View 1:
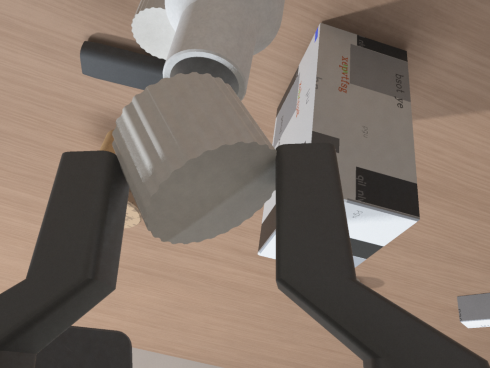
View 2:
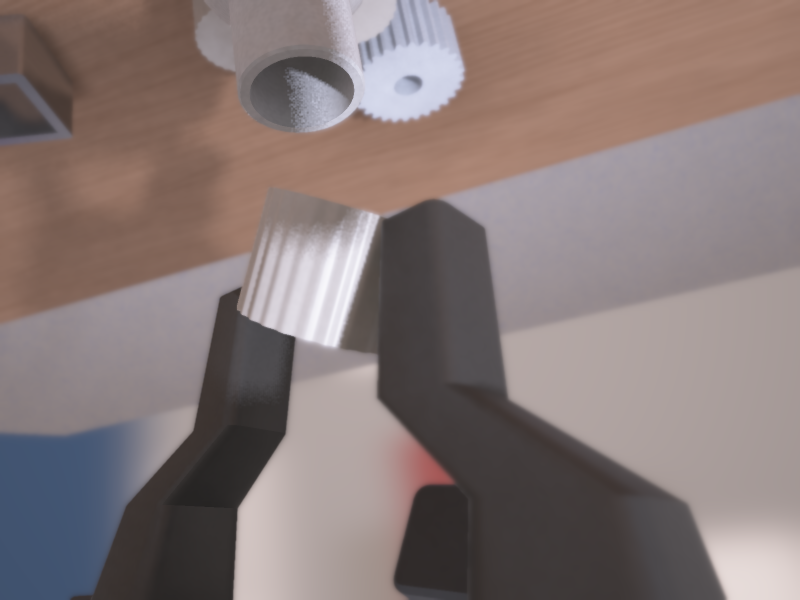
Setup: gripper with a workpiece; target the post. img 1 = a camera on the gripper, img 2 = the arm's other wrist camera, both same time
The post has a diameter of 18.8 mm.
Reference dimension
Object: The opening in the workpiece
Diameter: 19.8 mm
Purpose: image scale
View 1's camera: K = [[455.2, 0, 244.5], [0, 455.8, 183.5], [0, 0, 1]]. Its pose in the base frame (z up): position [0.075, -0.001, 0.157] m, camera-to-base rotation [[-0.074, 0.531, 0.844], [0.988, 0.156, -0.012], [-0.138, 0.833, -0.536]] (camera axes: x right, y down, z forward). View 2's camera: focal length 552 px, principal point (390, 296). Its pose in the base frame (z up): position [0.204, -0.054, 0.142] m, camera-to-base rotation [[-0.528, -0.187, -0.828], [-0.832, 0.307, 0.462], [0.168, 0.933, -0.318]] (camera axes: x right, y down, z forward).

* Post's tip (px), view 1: (204, 84)
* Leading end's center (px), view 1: (178, 128)
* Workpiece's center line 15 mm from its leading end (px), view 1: (211, 186)
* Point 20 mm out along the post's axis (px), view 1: (185, 156)
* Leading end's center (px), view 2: (353, 212)
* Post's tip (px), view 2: (302, 95)
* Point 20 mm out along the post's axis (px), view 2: (320, 214)
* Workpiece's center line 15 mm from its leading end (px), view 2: (326, 310)
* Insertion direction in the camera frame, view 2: [-0.17, -0.93, 0.32]
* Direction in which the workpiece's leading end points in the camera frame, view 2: [0.28, -0.96, -0.08]
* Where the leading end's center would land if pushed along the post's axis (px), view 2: (336, 109)
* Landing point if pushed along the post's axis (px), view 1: (197, 61)
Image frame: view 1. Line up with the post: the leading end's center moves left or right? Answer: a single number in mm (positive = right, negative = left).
3
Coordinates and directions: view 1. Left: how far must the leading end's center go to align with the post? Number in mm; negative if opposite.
-3
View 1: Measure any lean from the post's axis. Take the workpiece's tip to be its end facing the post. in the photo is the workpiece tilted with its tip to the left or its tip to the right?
left
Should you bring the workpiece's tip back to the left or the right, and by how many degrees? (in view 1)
The right, 32°
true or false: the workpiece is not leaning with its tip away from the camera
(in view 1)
false
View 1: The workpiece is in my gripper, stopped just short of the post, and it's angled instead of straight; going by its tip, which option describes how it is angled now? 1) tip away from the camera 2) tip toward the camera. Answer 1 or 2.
1
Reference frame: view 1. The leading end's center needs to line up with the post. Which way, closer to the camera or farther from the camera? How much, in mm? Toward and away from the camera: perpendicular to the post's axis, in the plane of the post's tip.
Farther, 6 mm
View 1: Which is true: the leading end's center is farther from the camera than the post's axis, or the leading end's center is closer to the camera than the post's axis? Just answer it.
Closer
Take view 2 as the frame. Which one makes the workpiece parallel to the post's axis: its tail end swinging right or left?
Right
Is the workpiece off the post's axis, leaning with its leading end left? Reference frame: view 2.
No
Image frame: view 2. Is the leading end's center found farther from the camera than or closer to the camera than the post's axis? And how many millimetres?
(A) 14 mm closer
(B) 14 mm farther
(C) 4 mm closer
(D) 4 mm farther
D
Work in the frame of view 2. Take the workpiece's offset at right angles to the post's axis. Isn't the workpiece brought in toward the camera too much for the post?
No
